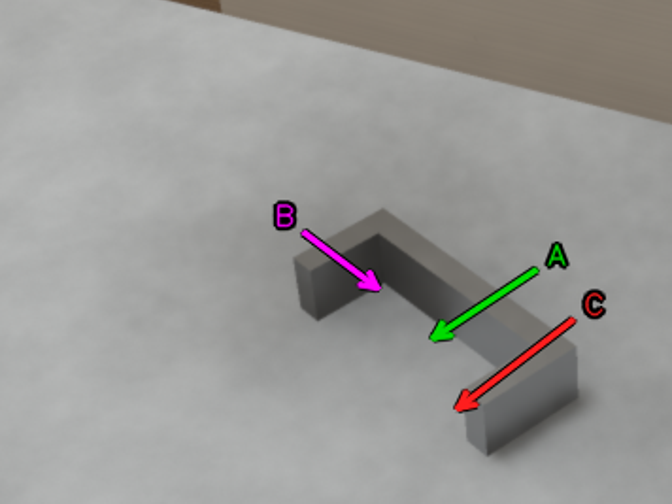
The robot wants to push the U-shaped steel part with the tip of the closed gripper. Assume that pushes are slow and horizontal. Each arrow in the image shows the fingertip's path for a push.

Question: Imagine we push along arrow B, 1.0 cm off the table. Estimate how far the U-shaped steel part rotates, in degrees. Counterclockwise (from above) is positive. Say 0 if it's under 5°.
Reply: 0
